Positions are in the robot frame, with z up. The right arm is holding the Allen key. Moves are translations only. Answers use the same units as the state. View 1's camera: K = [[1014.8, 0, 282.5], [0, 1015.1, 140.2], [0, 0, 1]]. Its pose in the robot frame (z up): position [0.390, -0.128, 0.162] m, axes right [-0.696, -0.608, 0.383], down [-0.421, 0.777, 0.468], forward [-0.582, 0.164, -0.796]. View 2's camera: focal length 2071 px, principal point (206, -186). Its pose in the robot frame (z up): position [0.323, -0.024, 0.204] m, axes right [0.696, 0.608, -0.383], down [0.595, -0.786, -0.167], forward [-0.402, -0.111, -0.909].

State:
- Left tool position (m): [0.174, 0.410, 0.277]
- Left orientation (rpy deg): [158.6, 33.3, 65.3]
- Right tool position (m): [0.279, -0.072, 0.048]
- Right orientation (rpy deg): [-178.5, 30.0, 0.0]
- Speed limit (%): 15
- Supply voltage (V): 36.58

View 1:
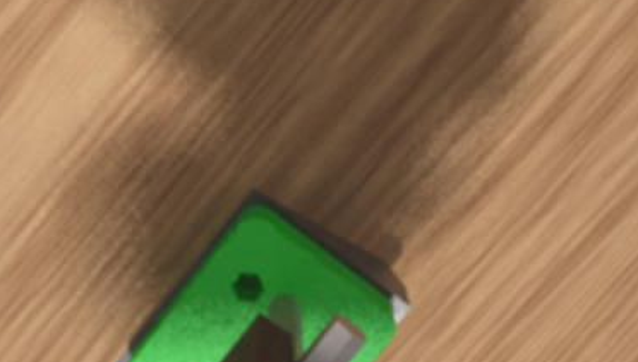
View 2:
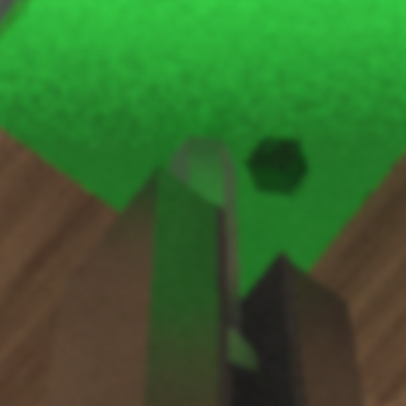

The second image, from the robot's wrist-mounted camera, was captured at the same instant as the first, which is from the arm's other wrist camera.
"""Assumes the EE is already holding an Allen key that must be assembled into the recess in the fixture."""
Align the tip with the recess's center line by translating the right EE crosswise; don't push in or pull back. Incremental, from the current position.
[0.006, 0.003, -0.004]
